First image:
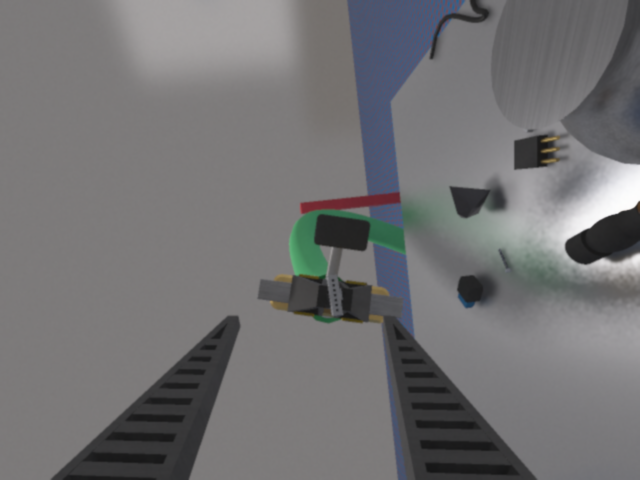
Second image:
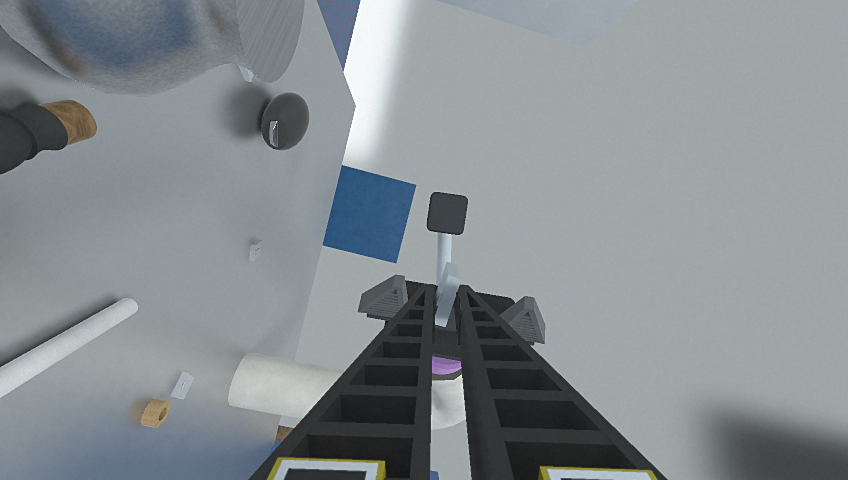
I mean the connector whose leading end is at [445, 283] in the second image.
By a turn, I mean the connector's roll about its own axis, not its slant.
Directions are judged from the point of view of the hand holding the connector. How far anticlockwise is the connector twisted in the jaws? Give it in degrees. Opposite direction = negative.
-15
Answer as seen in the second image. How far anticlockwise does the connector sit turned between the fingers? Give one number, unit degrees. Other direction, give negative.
-15
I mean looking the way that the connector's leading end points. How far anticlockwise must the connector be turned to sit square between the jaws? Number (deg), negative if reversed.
+15
